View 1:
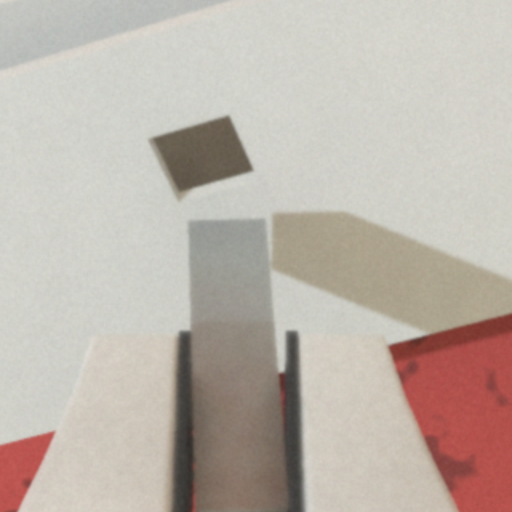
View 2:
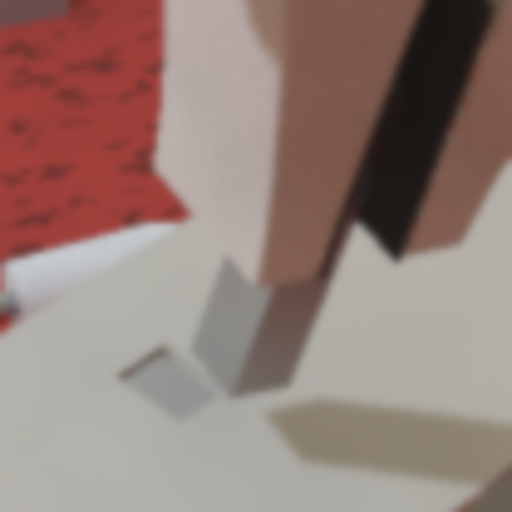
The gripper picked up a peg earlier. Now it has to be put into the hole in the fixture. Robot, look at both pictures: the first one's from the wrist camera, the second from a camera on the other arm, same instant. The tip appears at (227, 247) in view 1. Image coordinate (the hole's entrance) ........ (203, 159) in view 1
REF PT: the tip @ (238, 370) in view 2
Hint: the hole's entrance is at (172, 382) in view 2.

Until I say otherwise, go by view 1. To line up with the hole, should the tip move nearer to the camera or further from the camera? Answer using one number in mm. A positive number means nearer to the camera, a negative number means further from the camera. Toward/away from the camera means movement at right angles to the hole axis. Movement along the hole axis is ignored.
+6
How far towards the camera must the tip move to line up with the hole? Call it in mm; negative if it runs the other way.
+6
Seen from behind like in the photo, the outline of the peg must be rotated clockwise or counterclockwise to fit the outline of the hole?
counterclockwise
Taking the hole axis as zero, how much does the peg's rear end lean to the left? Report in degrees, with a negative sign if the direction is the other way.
-2.4
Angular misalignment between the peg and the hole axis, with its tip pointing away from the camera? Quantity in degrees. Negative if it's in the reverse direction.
-0.5
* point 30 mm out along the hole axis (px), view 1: (196, 392)
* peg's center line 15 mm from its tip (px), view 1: (233, 363)
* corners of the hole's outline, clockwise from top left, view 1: (147, 138), (229, 114), (258, 180), (178, 202)
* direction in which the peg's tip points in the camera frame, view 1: [-0.04, -0.59, 0.80]
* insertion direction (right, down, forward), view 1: [0.00, -0.59, 0.81]
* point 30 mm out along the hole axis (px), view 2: (254, 128)
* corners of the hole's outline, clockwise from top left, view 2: (115, 376), (165, 343), (229, 388), (180, 422)
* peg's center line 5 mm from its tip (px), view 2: (254, 329)
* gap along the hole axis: 6 mm
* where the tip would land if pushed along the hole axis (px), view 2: (223, 416)
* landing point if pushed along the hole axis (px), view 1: (227, 207)
